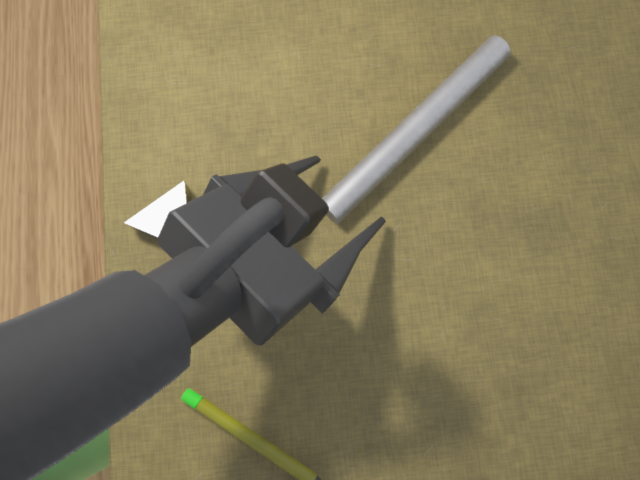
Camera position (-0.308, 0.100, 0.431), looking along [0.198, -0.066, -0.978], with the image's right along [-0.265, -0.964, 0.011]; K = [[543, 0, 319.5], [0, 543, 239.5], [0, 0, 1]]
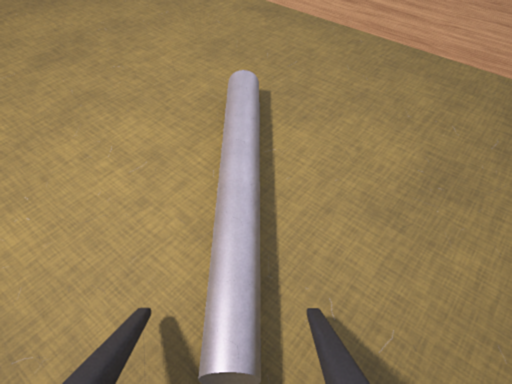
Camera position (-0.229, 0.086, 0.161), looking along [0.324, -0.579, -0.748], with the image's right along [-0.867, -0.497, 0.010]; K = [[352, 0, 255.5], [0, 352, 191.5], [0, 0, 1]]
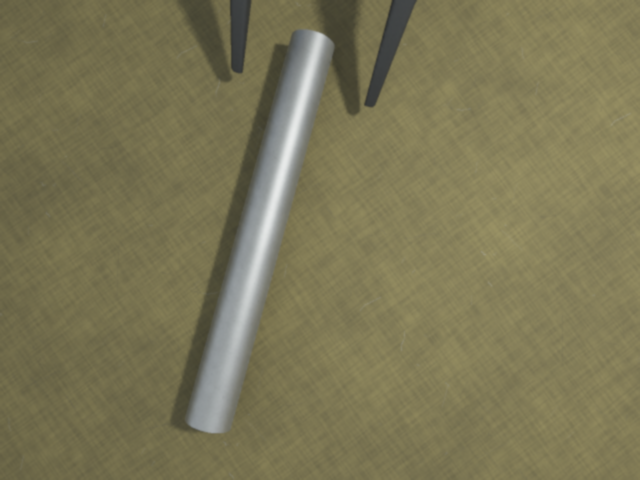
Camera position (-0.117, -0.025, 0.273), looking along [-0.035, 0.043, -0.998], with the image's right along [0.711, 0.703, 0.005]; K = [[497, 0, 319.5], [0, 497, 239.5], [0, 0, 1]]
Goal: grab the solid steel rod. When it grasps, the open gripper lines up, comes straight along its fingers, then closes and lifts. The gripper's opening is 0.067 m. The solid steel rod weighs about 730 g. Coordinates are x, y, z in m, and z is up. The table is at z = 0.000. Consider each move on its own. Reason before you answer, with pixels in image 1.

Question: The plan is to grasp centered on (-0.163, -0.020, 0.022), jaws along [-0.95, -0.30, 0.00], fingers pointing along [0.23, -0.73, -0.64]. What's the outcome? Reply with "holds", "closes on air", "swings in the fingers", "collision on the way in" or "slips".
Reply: Open fingertips: (386, 104) and (434, 170)
Their height above the table: 0.022 m
Way in: clear.
The fingers overlap it by 0.005 m from their tips.
They meet a corner or a slope.
That's too steep for friction to hold.
Answer: slips

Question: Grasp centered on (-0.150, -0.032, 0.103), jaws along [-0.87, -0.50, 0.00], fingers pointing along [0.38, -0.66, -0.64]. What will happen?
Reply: Open fingertips: (405, 35) and (480, 100)
Their height above the table: 0.103 m
Way in: clear.
Between the pads: nothing. They close 0.101 m to the side of it.
Answer: The fingers miss it, and close on air.
